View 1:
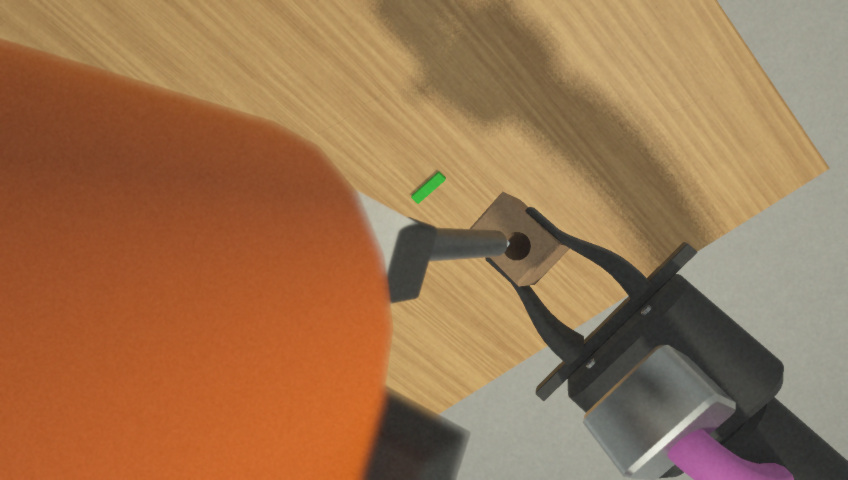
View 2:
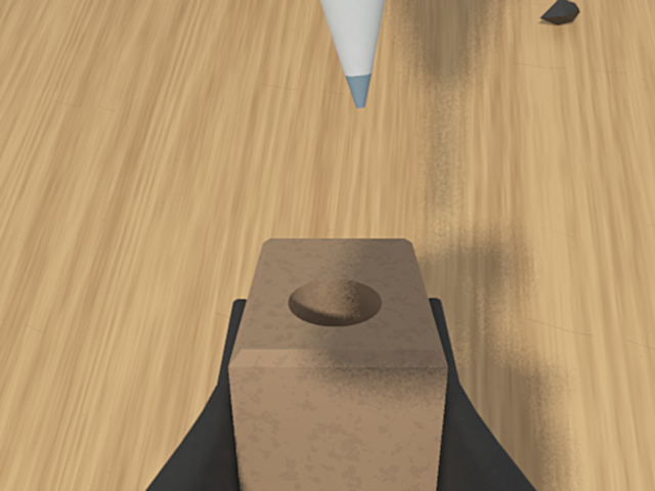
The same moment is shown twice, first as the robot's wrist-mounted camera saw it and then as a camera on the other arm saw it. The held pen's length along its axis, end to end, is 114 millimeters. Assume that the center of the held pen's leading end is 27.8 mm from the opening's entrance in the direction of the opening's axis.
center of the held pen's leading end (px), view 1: [508, 243]
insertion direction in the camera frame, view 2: [0.01, 0.91, 0.42]
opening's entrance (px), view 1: [516, 246]
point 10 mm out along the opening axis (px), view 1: [510, 245]
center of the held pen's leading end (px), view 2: [360, 107]
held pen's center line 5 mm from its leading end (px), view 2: [357, 62]
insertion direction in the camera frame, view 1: [0.41, 0.05, 0.91]
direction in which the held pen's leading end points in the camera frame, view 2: [0.09, 0.91, 0.40]
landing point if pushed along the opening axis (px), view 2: [357, 312]
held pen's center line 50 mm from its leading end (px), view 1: [455, 244]
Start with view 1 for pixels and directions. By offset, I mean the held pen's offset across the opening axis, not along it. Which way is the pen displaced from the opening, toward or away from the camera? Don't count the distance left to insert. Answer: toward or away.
toward
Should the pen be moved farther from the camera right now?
Yes
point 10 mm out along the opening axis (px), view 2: [334, 236]
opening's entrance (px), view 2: [334, 301]
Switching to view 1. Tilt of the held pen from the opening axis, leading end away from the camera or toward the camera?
toward
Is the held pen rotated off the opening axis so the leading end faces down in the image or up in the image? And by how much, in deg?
up, 3.5°
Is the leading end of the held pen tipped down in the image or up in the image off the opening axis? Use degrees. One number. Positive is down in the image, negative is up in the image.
-3.5
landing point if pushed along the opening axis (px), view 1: [525, 246]
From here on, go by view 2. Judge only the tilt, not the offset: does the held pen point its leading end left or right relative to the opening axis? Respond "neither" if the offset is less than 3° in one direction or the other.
right
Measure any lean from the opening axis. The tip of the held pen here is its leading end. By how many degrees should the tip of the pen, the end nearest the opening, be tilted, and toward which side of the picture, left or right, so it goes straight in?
4.9° to the left
